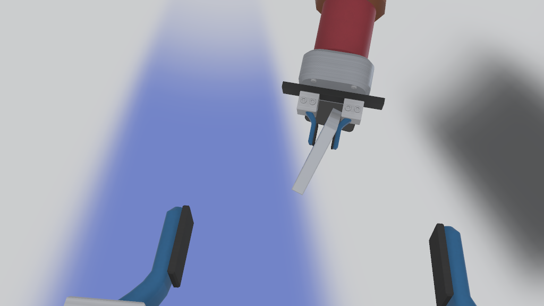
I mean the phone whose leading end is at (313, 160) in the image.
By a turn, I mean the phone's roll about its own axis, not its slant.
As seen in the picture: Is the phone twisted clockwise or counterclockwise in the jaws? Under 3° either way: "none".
Clockwise
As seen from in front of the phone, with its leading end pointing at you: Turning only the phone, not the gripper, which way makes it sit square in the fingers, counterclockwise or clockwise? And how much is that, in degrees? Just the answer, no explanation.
17° counterclockwise
